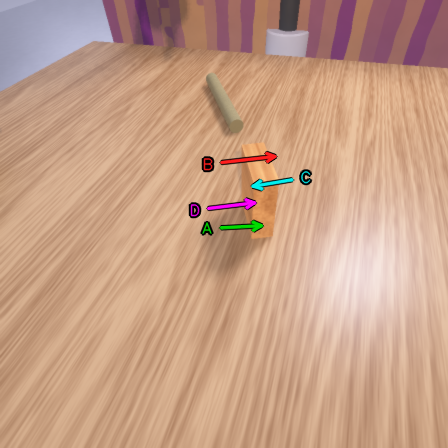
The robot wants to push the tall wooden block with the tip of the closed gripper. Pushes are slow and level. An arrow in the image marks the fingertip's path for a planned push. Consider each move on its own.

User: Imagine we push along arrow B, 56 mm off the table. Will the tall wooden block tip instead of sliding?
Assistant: Yes

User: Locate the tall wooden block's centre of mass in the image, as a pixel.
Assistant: [257, 191]

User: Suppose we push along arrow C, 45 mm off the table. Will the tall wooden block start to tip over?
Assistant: Yes
